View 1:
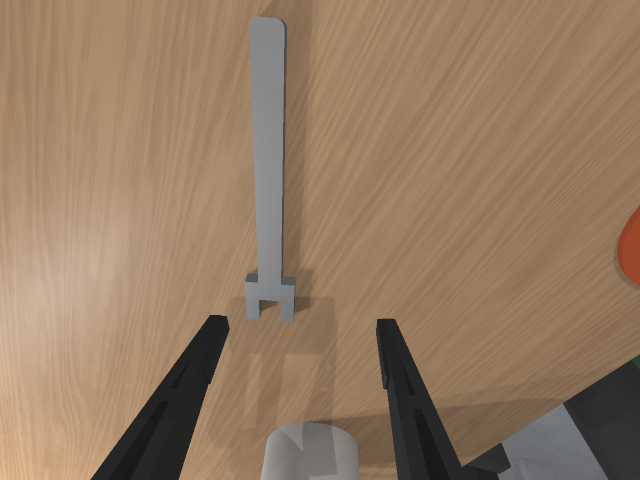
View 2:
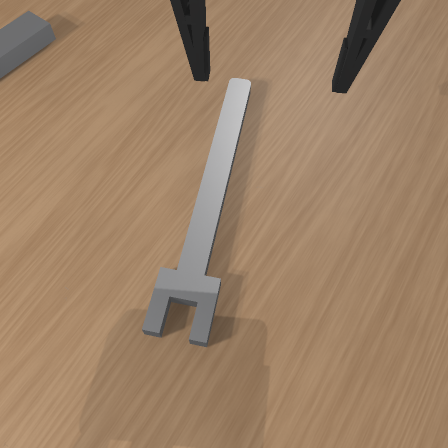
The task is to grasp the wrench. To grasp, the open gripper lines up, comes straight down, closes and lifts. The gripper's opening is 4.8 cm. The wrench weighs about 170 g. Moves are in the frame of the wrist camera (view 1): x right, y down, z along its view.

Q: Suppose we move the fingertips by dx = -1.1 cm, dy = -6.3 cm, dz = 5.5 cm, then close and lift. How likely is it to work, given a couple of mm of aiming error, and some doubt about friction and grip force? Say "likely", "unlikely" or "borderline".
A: borderline
